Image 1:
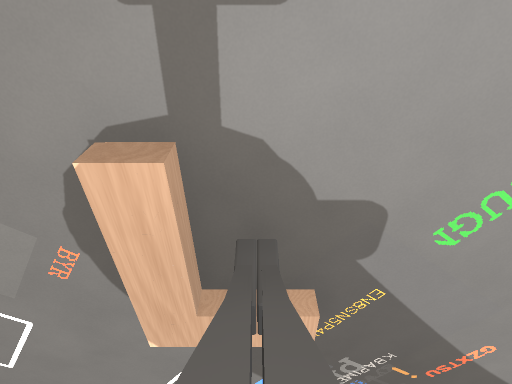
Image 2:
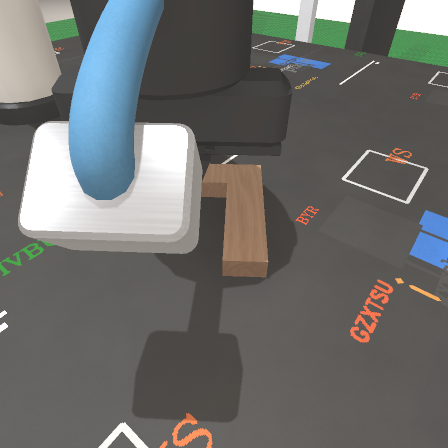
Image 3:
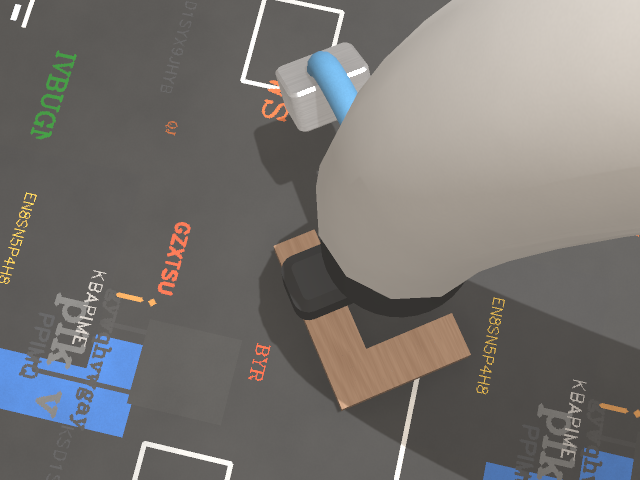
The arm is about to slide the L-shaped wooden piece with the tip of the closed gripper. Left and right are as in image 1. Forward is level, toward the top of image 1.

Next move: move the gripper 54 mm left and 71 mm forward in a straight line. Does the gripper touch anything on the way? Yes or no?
Yes
